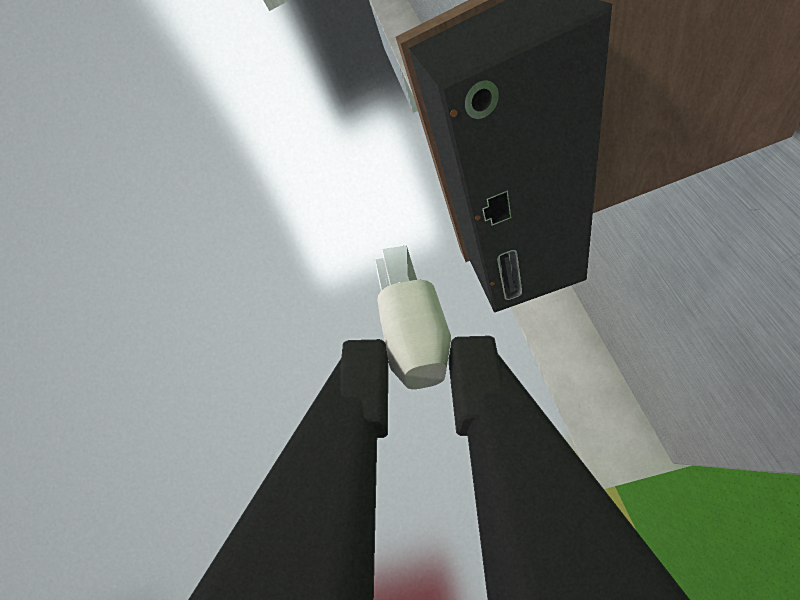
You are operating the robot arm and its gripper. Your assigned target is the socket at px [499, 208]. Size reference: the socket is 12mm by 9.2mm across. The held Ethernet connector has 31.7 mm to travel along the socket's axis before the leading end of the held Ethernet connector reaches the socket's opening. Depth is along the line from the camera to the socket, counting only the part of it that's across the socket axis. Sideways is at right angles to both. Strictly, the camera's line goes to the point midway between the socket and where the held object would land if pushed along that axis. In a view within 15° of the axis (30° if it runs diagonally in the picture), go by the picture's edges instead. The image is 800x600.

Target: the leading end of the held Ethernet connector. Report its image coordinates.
(395, 261)
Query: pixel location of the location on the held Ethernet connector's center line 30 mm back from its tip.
(419, 354)
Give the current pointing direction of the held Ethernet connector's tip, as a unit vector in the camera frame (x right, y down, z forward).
[-0.19, -0.76, 0.62]
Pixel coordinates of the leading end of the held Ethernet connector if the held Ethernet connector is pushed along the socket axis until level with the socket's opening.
(380, 201)
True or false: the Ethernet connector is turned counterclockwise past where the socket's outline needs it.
False
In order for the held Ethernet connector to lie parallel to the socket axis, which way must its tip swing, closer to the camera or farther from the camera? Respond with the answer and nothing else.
Farther
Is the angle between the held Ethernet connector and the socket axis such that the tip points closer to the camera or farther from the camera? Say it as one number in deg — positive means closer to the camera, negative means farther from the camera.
4
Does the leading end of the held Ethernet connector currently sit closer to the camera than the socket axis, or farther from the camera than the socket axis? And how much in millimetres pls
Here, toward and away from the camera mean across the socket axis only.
Closer, 26.7 mm
